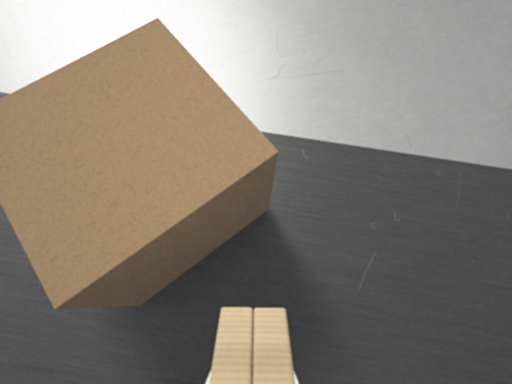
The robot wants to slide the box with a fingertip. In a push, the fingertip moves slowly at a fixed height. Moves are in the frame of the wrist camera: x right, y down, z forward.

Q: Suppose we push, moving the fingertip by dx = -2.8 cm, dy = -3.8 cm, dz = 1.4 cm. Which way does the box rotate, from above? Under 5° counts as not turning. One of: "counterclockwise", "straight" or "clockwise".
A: straight
